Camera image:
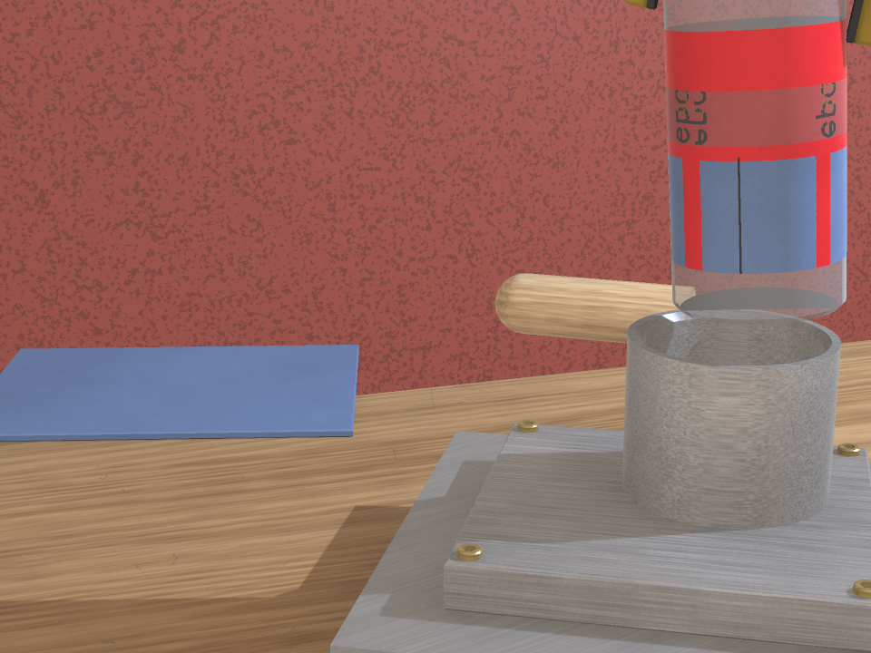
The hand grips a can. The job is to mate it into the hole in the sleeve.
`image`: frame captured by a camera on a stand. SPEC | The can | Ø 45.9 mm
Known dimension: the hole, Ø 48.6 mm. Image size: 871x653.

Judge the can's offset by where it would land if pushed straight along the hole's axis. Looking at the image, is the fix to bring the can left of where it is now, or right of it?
The fix is to bring it left.

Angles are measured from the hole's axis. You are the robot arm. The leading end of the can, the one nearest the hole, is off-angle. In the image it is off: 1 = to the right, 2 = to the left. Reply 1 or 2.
1
